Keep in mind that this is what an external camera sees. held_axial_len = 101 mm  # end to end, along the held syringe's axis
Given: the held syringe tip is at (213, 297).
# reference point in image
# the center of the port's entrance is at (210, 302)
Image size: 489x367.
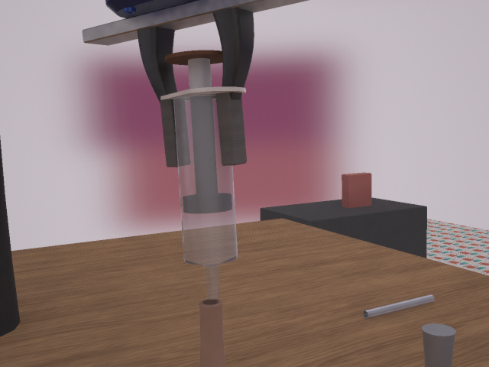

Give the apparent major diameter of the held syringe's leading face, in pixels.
11

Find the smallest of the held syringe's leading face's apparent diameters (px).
3

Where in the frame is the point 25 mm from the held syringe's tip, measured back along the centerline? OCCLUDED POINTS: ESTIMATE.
(209, 240)

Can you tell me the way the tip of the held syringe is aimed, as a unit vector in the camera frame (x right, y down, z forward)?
[0.05, 0.99, 0.09]

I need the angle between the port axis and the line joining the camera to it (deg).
71

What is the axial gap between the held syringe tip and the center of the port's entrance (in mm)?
1.6

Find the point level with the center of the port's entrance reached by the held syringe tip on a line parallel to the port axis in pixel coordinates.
(213, 301)

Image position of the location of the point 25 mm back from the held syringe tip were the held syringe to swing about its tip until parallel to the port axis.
(211, 240)

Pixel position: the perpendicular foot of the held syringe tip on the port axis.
(210, 298)

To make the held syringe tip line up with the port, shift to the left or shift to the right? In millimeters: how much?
1.2 mm left

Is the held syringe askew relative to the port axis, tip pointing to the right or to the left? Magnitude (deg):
1 degree right
